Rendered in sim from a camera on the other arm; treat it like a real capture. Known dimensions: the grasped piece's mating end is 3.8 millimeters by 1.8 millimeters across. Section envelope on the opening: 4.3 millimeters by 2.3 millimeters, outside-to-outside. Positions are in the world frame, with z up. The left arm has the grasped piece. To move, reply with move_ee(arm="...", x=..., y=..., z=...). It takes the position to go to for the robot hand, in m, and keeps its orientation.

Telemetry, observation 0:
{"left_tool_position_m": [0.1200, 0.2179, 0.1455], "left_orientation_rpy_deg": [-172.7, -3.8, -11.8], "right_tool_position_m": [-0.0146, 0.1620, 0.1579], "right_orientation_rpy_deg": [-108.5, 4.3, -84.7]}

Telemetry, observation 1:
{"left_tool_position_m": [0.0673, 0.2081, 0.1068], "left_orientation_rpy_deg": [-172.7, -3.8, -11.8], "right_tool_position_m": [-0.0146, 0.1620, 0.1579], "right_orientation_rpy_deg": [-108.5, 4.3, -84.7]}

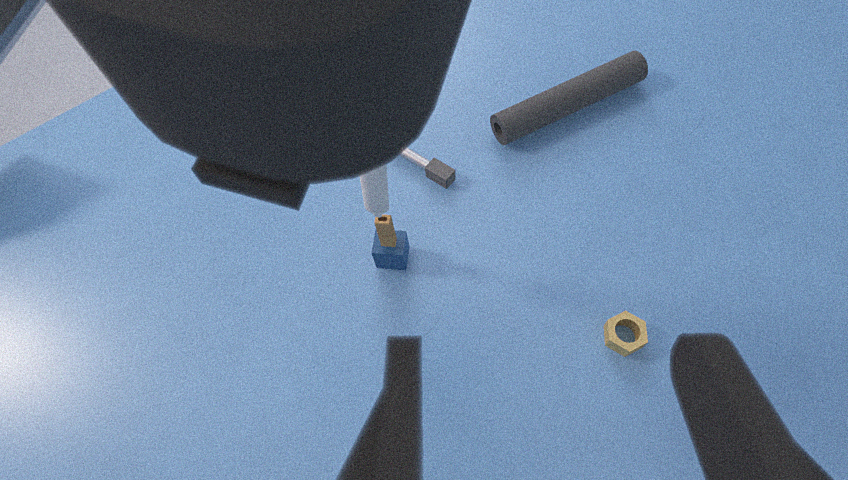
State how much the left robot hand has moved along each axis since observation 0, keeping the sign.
[-0.0527, -0.0098, -0.0387]
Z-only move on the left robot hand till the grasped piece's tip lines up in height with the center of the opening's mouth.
move_ee(arm="left", x=0.0673, y=0.2081, z=0.1004)
